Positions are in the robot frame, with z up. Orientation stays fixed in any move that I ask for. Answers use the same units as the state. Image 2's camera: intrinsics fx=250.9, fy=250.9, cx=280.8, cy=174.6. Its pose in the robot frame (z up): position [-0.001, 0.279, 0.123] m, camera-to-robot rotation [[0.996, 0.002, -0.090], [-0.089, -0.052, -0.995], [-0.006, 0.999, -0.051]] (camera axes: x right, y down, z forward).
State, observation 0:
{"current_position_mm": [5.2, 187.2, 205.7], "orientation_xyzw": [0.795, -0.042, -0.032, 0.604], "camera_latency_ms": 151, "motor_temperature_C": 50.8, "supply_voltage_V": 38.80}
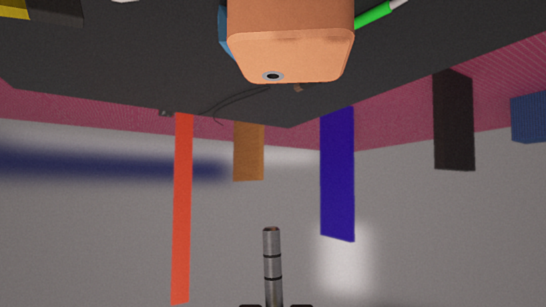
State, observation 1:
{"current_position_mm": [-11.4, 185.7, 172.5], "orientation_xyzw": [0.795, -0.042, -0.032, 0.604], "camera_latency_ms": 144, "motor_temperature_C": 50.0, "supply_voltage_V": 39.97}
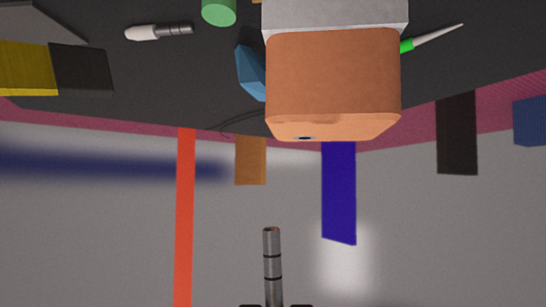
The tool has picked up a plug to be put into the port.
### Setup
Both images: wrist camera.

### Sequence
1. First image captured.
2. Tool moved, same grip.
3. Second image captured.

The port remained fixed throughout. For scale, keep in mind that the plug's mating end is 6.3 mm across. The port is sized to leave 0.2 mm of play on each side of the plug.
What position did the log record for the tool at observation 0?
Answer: [5.2, 187.2, 205.7]
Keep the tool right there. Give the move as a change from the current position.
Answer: [0.0, 0.0, 0.0]
